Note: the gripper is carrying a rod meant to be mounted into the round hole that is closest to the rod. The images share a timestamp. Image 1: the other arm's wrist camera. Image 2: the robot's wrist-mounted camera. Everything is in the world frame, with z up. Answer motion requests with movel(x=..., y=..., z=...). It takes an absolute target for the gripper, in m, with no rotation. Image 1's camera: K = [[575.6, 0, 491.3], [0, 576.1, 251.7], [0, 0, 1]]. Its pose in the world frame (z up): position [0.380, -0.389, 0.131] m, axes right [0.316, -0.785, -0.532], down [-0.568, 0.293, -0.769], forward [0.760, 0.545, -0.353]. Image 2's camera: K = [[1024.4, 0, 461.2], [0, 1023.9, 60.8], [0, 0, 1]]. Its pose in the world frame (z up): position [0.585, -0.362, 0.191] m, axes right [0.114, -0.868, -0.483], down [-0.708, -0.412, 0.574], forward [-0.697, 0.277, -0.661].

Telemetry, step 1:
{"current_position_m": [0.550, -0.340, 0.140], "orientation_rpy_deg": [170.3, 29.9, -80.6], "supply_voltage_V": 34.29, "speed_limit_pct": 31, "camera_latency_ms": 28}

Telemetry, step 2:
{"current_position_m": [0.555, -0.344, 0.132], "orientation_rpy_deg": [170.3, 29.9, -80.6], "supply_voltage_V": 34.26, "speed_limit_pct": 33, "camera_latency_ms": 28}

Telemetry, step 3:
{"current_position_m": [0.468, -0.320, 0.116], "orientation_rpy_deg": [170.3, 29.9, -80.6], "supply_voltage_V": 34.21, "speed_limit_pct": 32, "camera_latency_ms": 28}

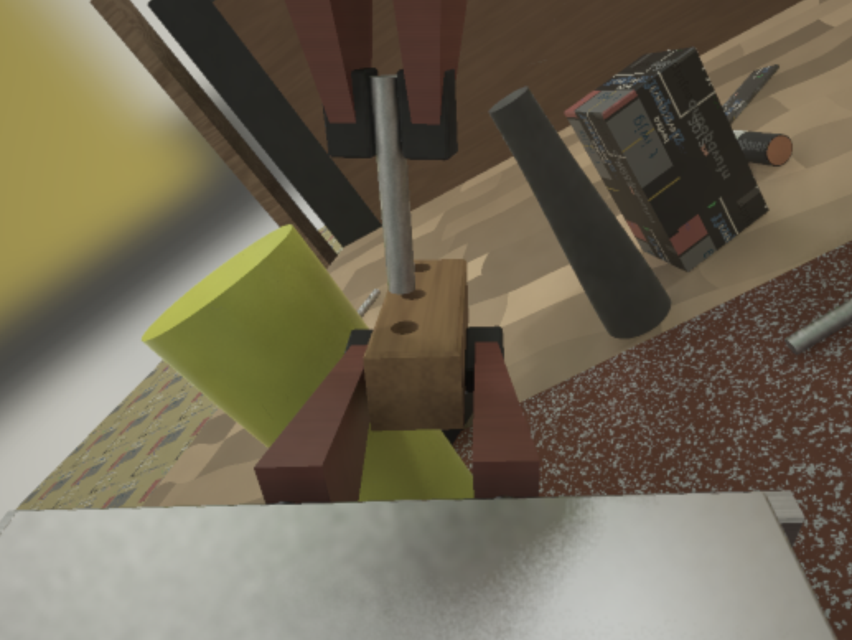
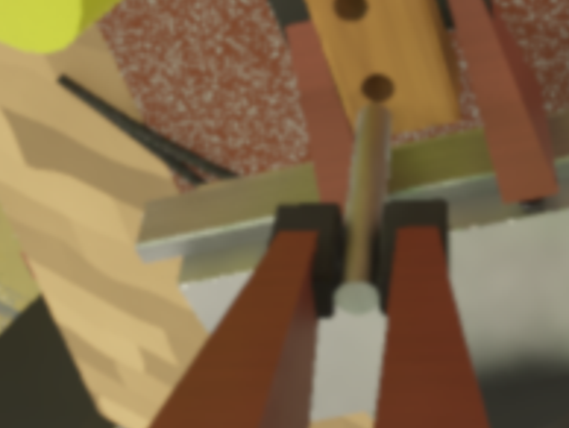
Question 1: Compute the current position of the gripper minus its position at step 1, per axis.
[-0.082, 0.020, -0.024]
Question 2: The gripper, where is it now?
[0.468, -0.320, 0.116]
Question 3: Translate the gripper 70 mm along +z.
movel(x=0.468, y=-0.320, z=0.186)
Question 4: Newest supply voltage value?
34.21 V
